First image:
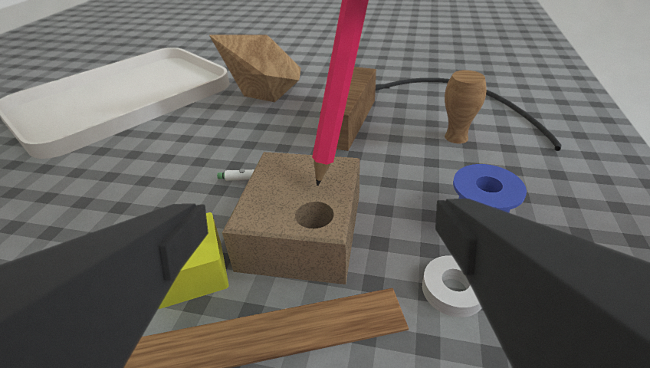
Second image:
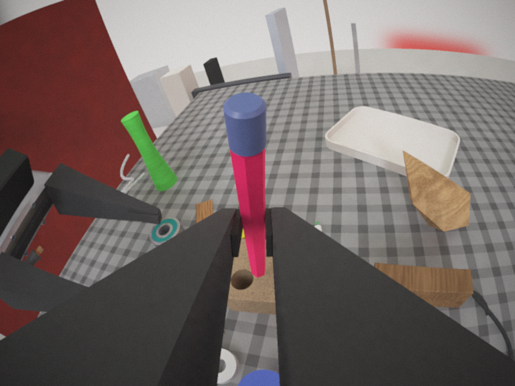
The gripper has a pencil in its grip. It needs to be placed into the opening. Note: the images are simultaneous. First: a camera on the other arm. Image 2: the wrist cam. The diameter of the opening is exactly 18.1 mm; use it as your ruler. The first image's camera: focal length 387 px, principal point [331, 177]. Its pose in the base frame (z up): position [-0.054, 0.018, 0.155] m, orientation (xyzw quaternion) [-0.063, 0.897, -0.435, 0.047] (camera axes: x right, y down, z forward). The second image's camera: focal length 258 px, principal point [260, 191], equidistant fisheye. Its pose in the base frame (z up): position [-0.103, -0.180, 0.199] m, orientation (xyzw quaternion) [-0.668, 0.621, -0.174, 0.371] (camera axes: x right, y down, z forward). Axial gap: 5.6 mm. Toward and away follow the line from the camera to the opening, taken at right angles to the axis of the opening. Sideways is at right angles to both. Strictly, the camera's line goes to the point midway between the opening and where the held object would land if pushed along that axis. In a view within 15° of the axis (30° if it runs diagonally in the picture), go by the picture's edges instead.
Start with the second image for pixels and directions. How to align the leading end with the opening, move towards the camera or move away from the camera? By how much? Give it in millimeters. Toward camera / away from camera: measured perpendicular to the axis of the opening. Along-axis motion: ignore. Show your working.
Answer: The second image: leading end at [259, 275], opening at [242, 279]
The first image: leading end at [317, 185], opening at [314, 214]
Let g be the gap along the axis, d the offset away from the second image's camera, and s the offset to the right in the second image
s ≈ 12.3 mm
In the second image it looks -4.5 mm out along the axis: 0.53 g + 0.84 d - 0.05 s = -4.5
In the first image it looks 14.1 mm out along the axis: 0.73 g - 0.27 d + 0.63 s = 14.1
Solving: g = 5.7 mm, d = -8.2 mm
Answer: Away, 8.2 mm

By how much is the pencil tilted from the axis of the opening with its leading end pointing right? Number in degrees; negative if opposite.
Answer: -5

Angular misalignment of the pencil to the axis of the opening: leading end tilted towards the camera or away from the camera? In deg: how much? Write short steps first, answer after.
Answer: Leading end at [259, 275]
50 mm back along its center line: [256, 252]
If it were straight, that would be at [238, 236]
The difference has a component of 20.3 px towards the camera
At about 1.38 px/mm, that's 20.3 / 1.38 = 14.7 mm
Its back end leans asin(14.7 / 50) = 17° that way, so its leading end points away from the camera
Answer: Away, 17 deg
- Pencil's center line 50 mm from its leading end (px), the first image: [338, 84]
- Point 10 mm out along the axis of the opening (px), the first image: [313, 198]
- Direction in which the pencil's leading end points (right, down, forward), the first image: [-0.19, 0.88, 0.43]
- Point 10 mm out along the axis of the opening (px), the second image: [238, 273]
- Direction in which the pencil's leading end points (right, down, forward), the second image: [0.02, 0.56, 0.83]
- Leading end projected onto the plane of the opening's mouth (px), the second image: [260, 279]
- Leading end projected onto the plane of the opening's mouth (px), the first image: [318, 194]

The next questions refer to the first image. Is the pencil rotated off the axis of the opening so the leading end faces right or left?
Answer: Left

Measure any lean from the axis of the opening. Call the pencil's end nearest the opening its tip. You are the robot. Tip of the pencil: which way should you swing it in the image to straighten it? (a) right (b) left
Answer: a
